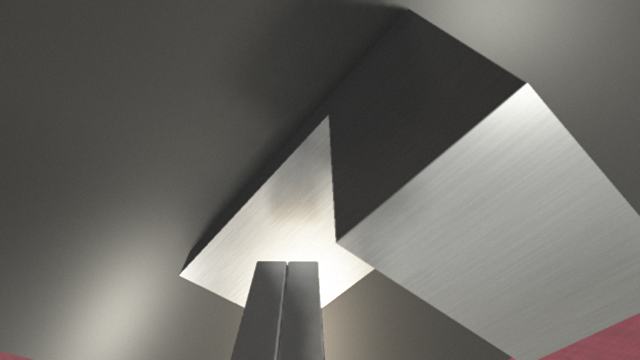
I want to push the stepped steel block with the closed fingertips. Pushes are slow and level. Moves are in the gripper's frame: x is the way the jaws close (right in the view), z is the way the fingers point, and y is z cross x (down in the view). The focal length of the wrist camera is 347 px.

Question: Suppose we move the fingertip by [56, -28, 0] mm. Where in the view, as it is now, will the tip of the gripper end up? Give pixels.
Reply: [480, 207]

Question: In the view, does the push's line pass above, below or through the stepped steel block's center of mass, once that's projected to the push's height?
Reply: Below it

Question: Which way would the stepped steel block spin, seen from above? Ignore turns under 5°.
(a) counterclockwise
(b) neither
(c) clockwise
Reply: a
